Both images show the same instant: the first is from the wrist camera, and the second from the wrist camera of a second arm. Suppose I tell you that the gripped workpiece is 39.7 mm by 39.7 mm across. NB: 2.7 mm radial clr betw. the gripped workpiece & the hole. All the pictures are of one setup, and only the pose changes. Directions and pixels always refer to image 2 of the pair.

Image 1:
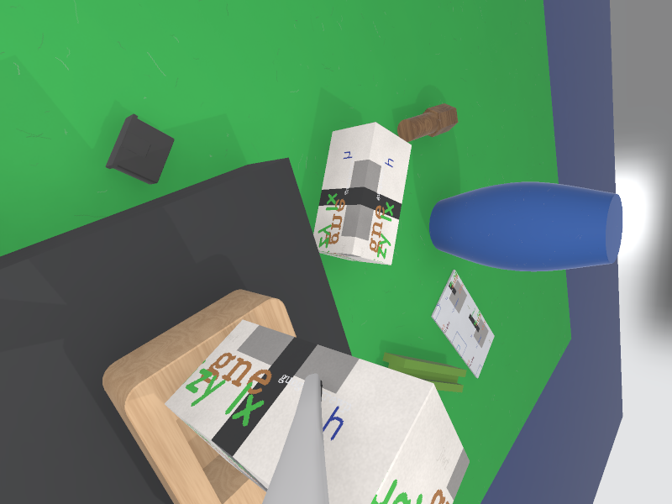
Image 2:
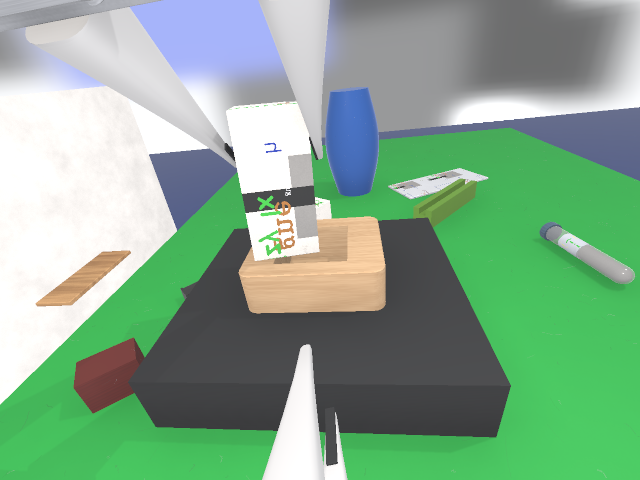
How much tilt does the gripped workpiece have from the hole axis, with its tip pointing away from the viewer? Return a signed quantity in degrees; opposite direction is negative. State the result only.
-2
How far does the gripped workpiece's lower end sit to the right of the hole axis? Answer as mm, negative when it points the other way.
-18.1
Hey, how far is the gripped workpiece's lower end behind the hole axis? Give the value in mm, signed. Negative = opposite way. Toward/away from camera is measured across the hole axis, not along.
4.5
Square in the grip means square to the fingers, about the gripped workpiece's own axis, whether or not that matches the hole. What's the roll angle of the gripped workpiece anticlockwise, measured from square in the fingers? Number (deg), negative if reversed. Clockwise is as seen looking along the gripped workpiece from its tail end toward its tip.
14
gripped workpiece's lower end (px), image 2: [285, 242]
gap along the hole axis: 1.7 mm

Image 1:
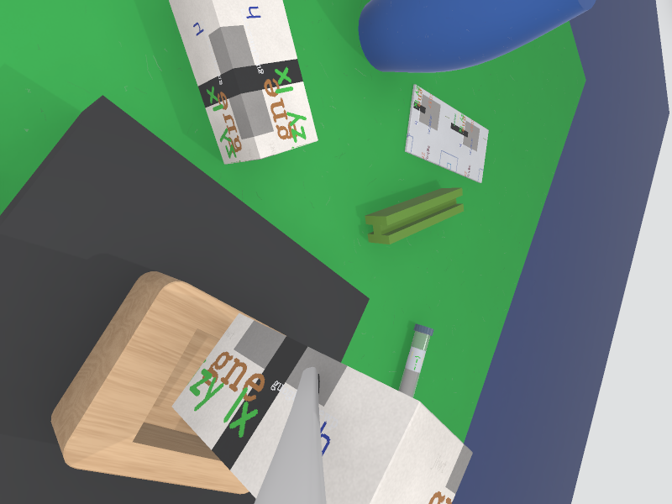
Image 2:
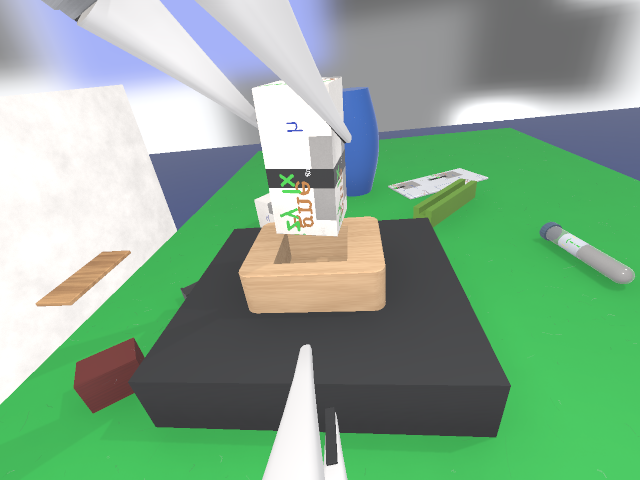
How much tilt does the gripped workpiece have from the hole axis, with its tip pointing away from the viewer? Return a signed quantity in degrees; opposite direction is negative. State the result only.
2
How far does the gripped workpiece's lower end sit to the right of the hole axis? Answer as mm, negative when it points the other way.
2.3
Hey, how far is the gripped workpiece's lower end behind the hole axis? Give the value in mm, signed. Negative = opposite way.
12.1
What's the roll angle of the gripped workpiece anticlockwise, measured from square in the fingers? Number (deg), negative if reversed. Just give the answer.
27
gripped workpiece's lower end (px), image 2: [313, 220]
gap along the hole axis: 10.8 mm

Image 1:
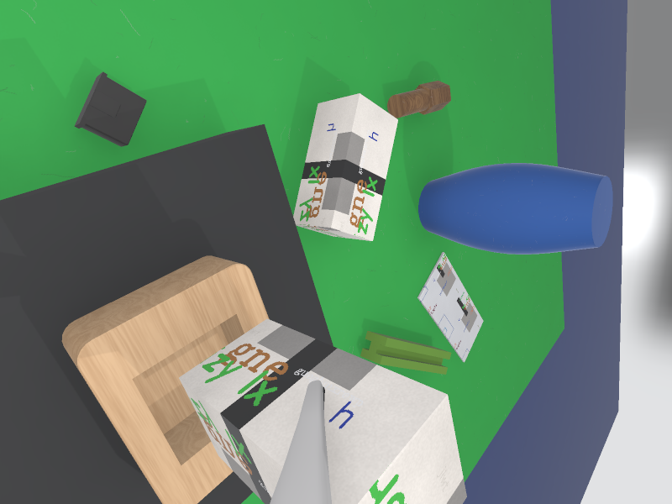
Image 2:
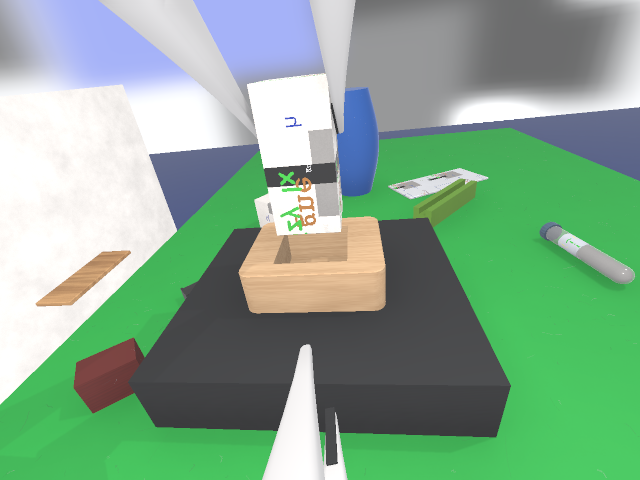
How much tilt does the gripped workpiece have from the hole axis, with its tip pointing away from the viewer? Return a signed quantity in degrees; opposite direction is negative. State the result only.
0
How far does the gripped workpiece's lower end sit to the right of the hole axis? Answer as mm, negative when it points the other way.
1.3
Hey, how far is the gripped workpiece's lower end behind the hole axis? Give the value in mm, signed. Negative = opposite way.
8.6
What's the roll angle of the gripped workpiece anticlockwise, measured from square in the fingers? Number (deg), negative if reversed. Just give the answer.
0
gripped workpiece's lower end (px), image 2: [312, 219]
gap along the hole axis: 13.2 mm

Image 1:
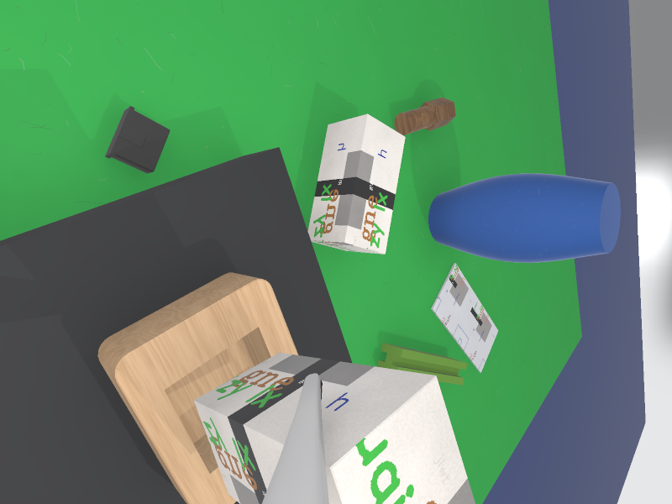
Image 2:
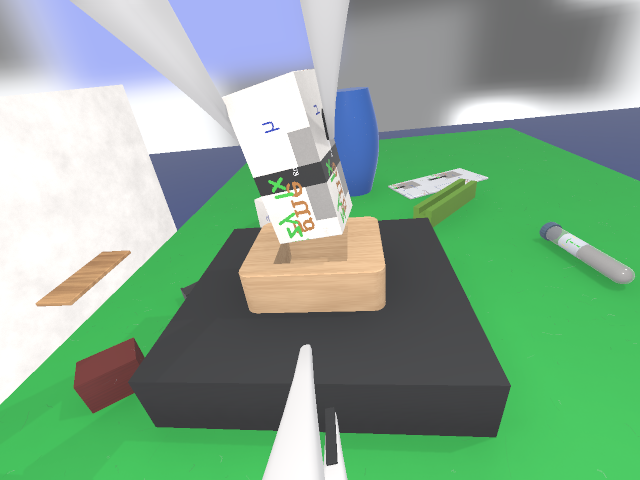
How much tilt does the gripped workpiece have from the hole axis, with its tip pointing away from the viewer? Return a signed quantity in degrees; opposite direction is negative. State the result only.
-4
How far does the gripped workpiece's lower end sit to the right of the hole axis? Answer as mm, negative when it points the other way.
4.7
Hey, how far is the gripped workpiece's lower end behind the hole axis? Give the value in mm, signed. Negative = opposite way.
-0.9
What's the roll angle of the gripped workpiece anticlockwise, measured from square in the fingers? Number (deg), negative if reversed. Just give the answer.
-9
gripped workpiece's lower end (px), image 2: [318, 224]
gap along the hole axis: 14.1 mm

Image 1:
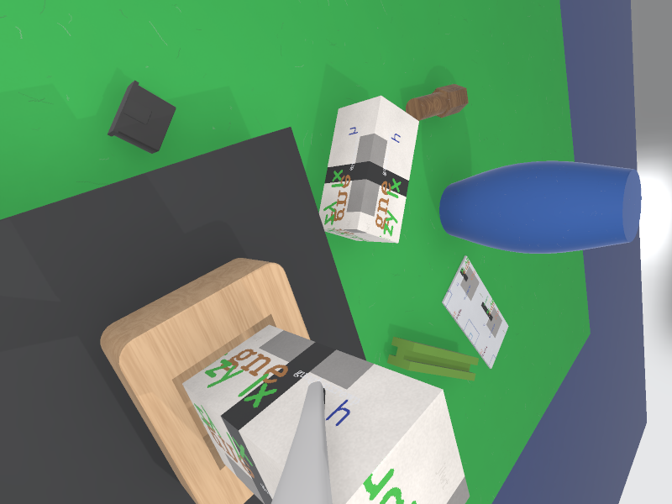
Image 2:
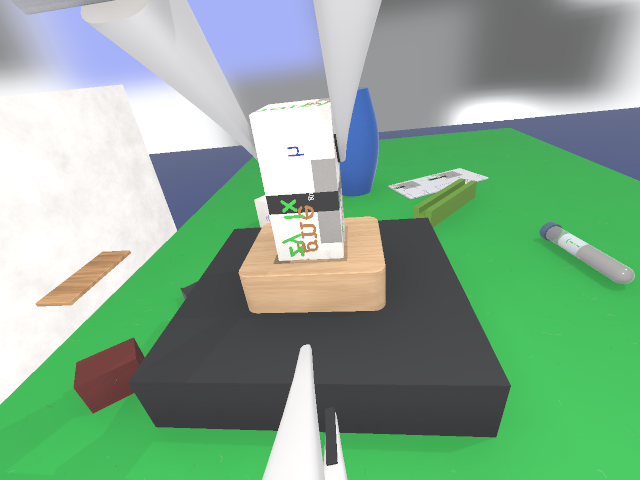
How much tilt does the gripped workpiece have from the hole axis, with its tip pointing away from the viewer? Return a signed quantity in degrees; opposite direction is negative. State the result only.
0
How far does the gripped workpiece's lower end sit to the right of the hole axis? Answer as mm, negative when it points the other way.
0.5
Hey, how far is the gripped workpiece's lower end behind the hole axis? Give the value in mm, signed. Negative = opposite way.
-0.5
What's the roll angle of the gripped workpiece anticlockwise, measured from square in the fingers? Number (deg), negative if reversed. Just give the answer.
0
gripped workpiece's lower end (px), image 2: [314, 243]
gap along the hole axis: 0.4 mm

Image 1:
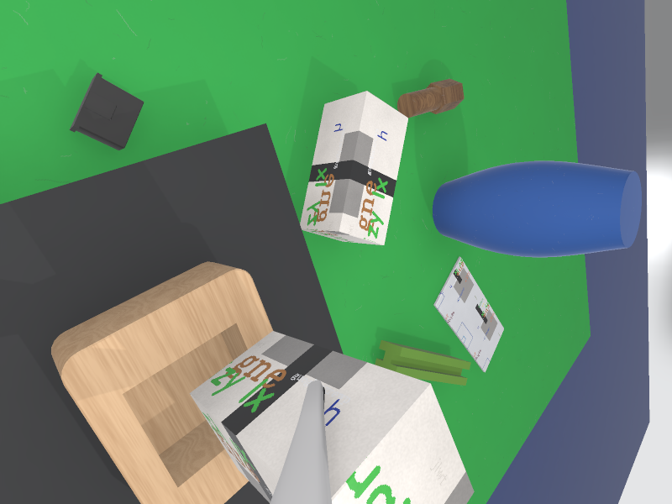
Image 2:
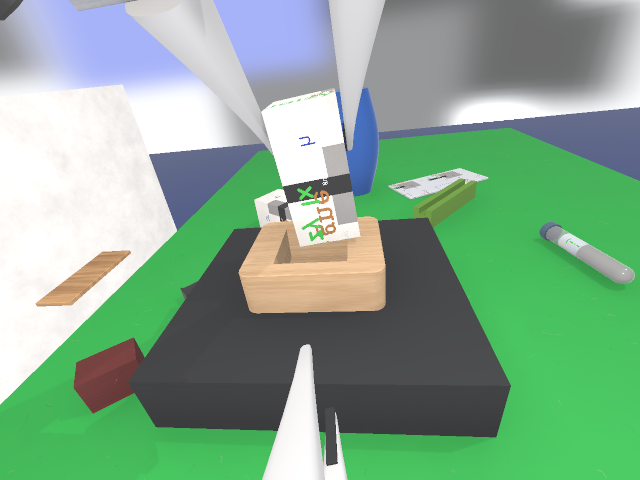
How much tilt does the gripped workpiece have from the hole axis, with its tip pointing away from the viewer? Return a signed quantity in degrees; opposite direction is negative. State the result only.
0
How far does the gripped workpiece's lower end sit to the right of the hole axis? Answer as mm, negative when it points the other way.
12.4
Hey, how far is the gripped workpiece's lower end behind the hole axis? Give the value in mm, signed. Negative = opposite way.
15.0
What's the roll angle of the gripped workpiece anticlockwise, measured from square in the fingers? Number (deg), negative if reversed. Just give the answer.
3
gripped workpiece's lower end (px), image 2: [329, 227]
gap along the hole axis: 2.4 mm
